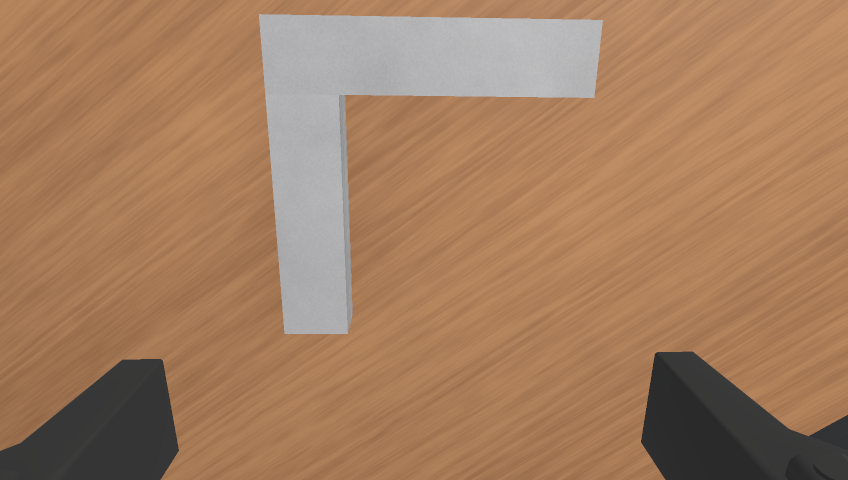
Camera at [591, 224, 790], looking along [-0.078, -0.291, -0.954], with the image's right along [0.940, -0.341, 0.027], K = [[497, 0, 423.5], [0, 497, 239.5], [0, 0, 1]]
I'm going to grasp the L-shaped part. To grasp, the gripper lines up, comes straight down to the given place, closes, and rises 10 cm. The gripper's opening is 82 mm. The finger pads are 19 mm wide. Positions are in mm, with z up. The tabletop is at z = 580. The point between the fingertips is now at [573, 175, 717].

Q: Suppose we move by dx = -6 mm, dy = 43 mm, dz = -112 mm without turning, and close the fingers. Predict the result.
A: The fingers miss it, and close on air.
